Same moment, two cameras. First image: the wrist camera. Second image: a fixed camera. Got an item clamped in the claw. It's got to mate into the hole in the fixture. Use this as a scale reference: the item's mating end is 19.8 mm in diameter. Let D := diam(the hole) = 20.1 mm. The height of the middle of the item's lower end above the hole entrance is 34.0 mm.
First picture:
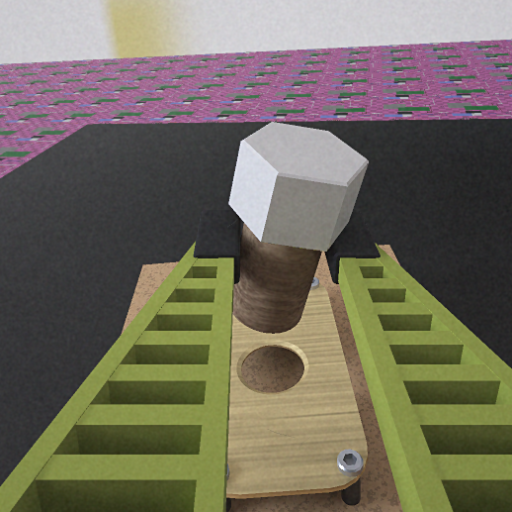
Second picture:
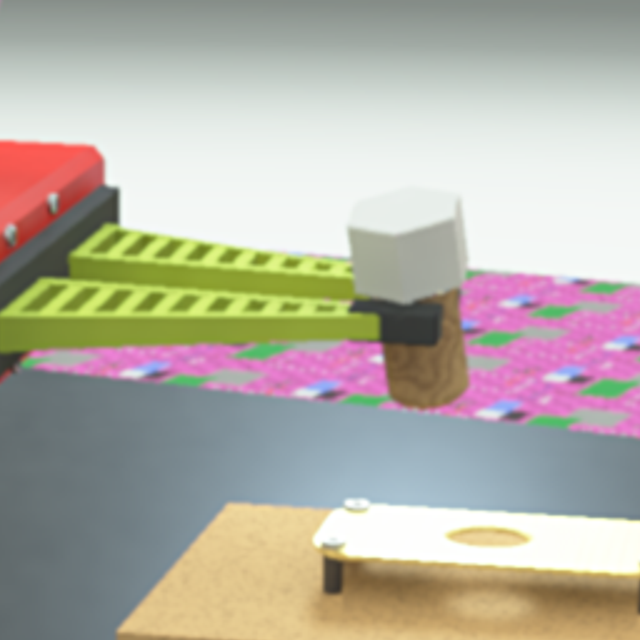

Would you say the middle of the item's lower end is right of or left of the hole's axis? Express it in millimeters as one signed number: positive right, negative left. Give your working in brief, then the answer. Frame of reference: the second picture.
Tip at [430, 395], hole at [488, 536]
Gap along the axis ≈ 34.0 mm
Pushed straight in, it lands at [426, 531]
Its miss has a component of 62.8 px left
Scale that way ≈ 4.12 px/mm
Offset = 62.8 / 4.12 = 15.2 mm
So: -15.2

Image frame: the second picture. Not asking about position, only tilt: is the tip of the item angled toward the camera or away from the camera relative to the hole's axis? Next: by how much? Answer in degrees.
Away, 14 degrees

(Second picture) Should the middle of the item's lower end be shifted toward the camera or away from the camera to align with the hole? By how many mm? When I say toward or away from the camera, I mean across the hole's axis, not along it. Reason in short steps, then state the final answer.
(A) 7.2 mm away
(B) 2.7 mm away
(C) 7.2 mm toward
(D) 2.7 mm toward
The second picture: tip at [430, 395], hole at [488, 536]
The first picture: tip at [263, 309], hole at [272, 365]
Let g be the gap along the axis, d the offset away from the second picture's camera, and s the offset to the right in the second picture
s ≈ -15.2 mm
In the second picture it looks 33.5 mm out along the axis: 0.96 g + 0.27 d = 33.5
In the first picture it looks -1.0 mm across the axis (right is positive): -0.99 d - 0.11 s = -1.0
Solving: g = 34.1 mm, d = 2.7 mm
So: D

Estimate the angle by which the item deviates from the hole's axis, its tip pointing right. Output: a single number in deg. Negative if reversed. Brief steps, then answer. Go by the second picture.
Tip at [430, 395]
30 mm back along its center line: [413, 280]
If it were straight, that would be at [433, 270]
The difference has a component of 19.2 px left
At about 4.27 px/mm, that's 19.2 / 4.27 = 4.5 mm
Its top leans asin(4.5 / 30) = 9° that way, so its tip points right
So: +9
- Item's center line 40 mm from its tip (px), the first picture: [297, 180]
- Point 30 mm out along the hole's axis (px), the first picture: [265, 286]
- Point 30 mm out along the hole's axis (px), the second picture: [493, 415]
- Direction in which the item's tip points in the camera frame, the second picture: [0.14, 0.85, 0.51]
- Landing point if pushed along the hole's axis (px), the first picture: [272, 405]
